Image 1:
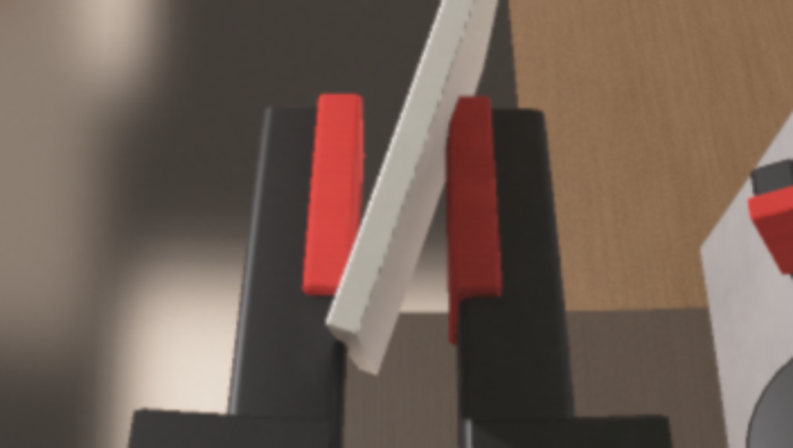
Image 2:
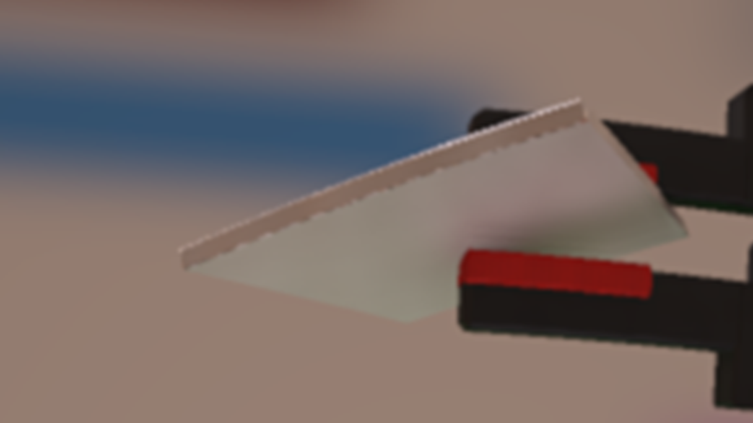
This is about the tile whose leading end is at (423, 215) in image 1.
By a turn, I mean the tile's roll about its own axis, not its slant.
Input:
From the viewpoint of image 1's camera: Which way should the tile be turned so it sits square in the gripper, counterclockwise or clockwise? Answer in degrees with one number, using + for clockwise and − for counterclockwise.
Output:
-18

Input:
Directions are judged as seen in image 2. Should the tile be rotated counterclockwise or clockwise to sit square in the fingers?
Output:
clockwise

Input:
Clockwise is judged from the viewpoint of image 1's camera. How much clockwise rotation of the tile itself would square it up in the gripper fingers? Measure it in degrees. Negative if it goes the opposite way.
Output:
-18

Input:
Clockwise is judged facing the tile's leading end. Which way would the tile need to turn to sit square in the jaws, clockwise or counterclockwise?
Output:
clockwise
